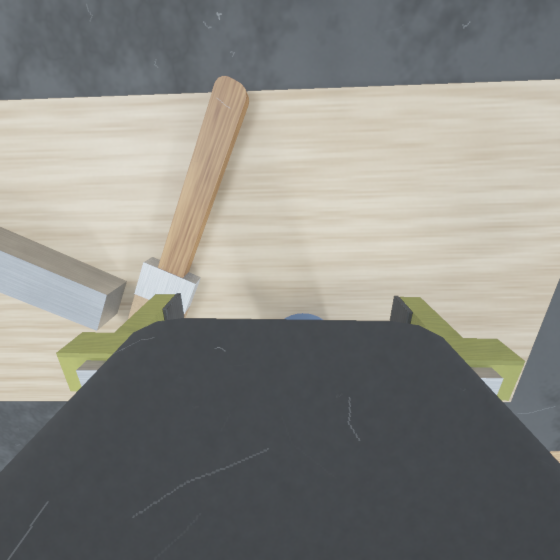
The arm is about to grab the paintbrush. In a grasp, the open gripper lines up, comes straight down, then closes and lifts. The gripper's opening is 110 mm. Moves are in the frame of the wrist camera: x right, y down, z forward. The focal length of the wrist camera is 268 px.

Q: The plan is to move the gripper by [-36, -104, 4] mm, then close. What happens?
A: The fingers miss it, and close on air.
